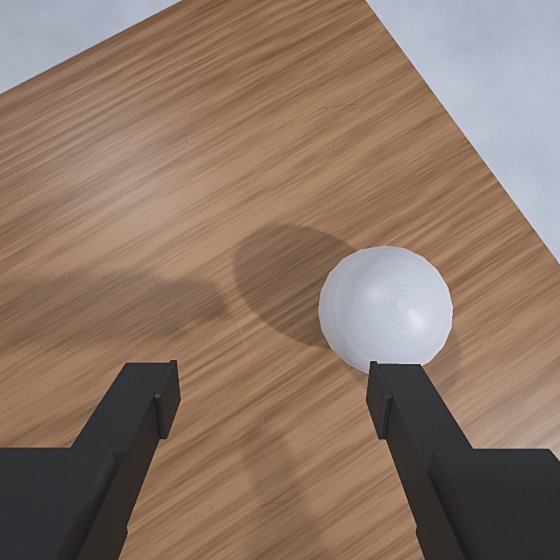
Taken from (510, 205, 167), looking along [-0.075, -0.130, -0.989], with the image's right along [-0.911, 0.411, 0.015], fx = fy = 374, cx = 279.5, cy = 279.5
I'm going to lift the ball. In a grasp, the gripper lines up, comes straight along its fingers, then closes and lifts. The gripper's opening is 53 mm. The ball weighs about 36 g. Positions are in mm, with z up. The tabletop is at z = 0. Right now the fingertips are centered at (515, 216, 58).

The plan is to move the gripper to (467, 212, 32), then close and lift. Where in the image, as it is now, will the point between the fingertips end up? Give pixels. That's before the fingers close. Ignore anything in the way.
(389, 306)

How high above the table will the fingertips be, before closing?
32 mm

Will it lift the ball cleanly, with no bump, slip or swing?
Yes.
